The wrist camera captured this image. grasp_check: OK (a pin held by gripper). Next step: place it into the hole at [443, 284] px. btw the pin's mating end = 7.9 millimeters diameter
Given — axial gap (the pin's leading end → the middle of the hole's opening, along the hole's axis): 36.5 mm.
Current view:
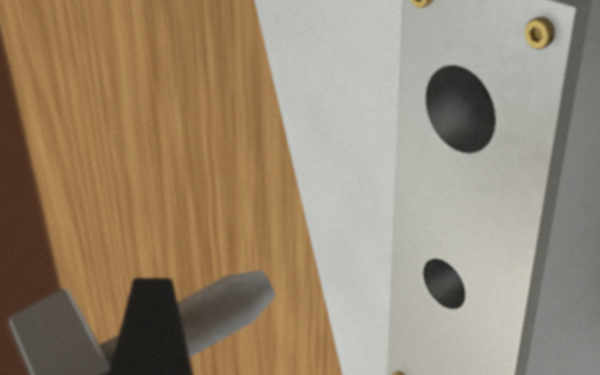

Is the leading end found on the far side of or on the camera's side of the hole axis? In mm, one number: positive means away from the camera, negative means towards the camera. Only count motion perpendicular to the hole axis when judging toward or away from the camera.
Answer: -14
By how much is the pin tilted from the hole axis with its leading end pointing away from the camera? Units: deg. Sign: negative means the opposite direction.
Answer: -17
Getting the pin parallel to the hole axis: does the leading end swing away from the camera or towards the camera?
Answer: Away
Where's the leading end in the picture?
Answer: [267, 283]
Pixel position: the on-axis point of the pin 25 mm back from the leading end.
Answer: [116, 366]
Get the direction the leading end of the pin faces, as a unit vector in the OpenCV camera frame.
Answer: [0.87, -0.48, 0.08]
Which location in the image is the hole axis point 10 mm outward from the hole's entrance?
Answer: [401, 309]
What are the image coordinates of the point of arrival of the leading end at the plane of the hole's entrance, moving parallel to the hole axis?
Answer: [446, 186]
